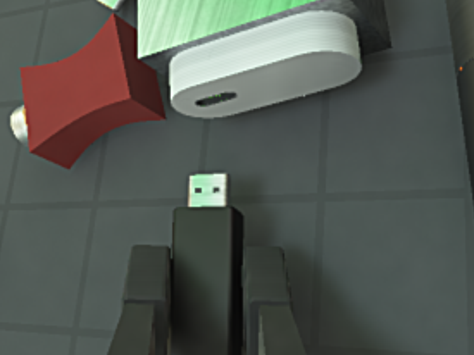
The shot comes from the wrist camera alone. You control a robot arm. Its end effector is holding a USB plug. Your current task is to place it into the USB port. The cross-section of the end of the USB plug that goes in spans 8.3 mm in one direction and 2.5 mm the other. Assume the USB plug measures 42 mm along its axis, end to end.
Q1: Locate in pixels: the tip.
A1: (209, 175)
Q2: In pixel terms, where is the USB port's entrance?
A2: (215, 99)
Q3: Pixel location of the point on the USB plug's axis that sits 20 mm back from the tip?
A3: (207, 279)
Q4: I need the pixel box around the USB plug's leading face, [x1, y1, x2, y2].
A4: [189, 172, 230, 177]
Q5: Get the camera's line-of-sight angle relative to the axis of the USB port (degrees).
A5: 65
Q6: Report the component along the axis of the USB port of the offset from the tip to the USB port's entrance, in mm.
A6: 14.5
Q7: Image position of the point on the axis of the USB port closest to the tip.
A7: (219, 167)
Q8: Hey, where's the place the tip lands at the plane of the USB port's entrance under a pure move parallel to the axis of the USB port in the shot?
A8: (206, 108)
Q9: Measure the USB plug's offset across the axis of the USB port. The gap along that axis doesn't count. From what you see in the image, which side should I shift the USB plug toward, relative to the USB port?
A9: The right
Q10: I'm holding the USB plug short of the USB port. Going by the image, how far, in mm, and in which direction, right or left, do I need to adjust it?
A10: 2.0 mm, right
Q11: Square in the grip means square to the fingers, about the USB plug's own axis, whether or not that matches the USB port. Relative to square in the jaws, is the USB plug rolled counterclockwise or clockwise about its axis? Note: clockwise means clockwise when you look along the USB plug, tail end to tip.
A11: counterclockwise
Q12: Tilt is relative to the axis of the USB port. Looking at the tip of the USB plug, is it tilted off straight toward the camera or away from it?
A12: Toward
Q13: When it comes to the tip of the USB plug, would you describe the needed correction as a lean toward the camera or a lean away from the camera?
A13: Away
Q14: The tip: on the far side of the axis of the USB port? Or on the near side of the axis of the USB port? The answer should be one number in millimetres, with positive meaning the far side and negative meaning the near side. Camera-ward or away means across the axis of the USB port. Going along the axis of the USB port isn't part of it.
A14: 4.3
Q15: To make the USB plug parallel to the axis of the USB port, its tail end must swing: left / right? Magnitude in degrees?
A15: 4 degrees right
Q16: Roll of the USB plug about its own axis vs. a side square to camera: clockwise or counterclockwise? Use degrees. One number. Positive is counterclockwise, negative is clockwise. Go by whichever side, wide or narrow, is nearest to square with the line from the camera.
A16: 18
